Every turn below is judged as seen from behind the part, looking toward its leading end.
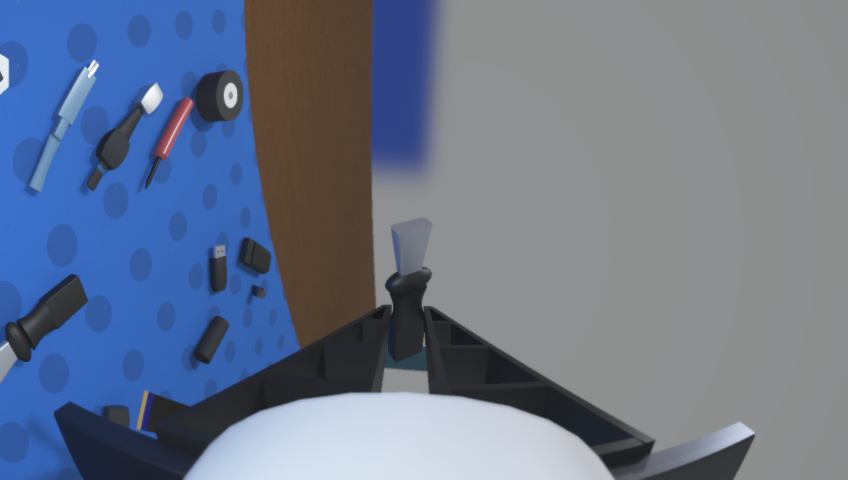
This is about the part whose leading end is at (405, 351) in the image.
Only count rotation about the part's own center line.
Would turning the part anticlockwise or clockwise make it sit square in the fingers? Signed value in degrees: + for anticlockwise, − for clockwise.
-30
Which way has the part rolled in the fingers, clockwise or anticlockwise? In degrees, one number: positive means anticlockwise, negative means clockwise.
30
